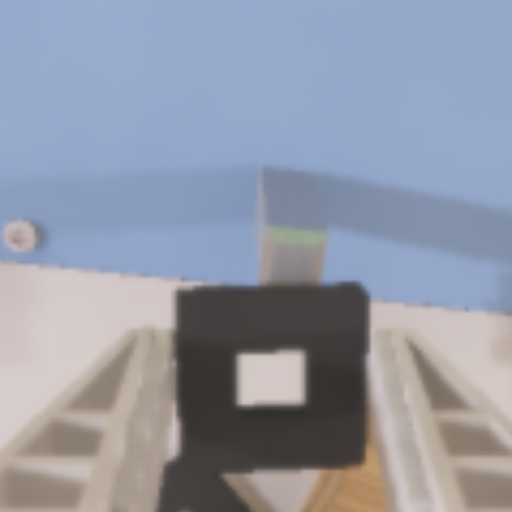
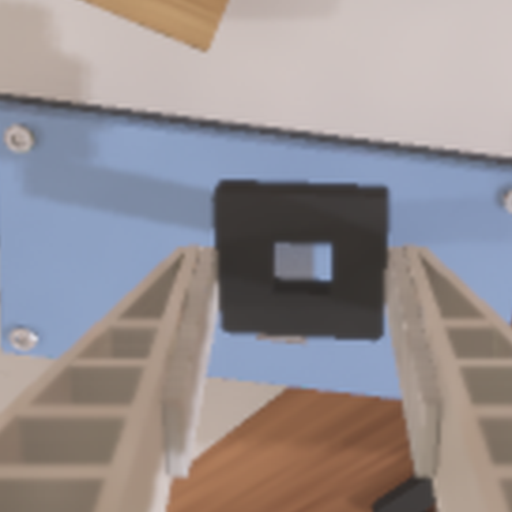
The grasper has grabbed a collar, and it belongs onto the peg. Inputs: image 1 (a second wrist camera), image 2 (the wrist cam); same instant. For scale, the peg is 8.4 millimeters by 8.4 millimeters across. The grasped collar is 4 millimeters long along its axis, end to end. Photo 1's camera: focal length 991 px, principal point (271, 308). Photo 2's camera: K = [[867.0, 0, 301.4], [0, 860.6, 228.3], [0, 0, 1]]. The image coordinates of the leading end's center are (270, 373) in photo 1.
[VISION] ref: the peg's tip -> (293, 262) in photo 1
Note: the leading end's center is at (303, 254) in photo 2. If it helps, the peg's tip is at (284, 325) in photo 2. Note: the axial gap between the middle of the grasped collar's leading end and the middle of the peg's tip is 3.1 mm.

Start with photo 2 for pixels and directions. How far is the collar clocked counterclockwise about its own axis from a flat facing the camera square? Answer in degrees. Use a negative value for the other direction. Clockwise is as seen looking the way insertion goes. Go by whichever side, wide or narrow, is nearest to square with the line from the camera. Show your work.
Across its leading end, its midline runs from (221, 250) to (386, 258)
Square to the camera, that would run from (221, 240) to (385, 268)
So it's rolled about 8° counterclockwise
Final answer: +8
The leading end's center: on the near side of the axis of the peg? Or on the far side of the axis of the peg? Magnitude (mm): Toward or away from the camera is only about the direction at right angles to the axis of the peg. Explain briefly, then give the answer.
Photo 2: leading end at (303, 254), peg at (284, 325)
Photo 1: leading end at (270, 373), peg at (293, 262)
Let g be the gap along the axis, d the offset away from photo 2's camera, and s the offset to the right in photo 2
s ≈ 2.2 mm
In photo 2 it looks -11.1 mm out along the axis: 0.53 g + 0.85 d - 0.01 s = -11.1
In photo 1 it looks 14.5 mm out along the axis: 0.33 g - 0.92 d - 0.2 s = 14.5
Solving: g = 3.3 mm, d = -15.1 mm
Final answer: Near side, 15.1 mm
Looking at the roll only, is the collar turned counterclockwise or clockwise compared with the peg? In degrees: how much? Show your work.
Across its leading end, its midline runs from (221, 250) to (386, 258)
Matched to the peg, that would run from (221, 242) to (385, 266)
So it's rolled about 7° counterclockwise
Final answer: Counterclockwise, 7°
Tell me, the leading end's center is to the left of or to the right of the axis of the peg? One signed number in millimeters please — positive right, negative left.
+2.2
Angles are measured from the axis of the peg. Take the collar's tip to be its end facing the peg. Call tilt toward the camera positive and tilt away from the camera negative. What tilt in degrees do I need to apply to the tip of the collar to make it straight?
-5°
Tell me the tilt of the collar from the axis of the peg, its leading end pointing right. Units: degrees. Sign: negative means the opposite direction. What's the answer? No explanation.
+3
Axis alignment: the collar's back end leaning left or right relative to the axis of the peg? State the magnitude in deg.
Left, 3°
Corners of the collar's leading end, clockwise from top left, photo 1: (173, 286), (364, 281), (360, 454), (179, 462)
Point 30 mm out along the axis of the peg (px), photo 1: (307, 355)
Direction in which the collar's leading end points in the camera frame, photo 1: [-0.09, -0.29, 0.95]
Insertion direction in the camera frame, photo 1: [-0.03, -0.37, 0.93]
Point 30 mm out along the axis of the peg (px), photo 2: (273, 447)
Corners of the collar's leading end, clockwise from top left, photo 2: (216, 177), (390, 184), (383, 325), (225, 317)
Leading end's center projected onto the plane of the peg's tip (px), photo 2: (303, 245)
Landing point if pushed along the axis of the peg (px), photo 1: (269, 363)
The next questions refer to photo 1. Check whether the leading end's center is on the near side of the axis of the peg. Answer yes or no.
No
